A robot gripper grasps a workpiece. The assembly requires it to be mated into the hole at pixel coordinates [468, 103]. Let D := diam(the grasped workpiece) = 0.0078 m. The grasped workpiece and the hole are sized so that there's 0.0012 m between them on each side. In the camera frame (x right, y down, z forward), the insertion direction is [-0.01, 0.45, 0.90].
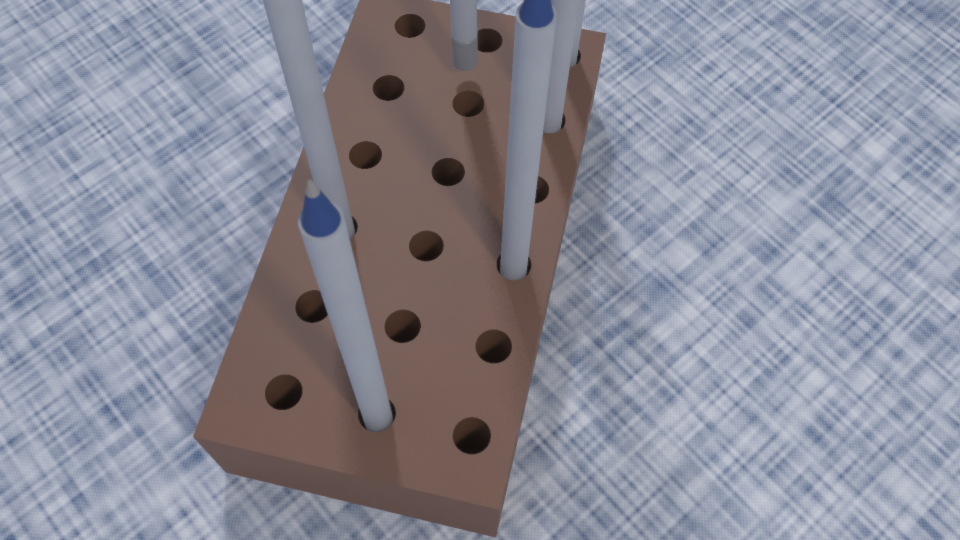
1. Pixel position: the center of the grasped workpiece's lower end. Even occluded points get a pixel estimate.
[465, 63]

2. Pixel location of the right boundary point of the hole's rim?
[484, 103]

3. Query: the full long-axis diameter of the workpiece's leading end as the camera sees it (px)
18 px

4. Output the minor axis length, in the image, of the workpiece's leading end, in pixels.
15 px

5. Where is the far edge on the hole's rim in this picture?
[468, 90]

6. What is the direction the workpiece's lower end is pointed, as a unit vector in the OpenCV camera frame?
[0.01, 0.43, 0.90]

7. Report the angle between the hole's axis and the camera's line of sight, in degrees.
36.4°

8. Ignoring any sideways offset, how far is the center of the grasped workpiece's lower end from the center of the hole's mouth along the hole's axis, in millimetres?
7.2 mm

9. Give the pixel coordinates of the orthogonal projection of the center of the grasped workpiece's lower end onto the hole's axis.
[468, 89]

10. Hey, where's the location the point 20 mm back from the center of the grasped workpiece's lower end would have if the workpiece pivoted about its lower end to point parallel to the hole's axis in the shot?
[465, 19]

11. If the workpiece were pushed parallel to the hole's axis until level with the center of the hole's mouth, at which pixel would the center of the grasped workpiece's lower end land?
[465, 77]

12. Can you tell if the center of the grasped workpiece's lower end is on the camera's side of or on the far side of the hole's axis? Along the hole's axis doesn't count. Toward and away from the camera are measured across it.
Far side

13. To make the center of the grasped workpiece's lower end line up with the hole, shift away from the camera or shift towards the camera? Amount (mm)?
Towards, 10.3 mm

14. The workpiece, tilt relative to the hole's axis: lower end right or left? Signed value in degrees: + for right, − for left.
+0.9
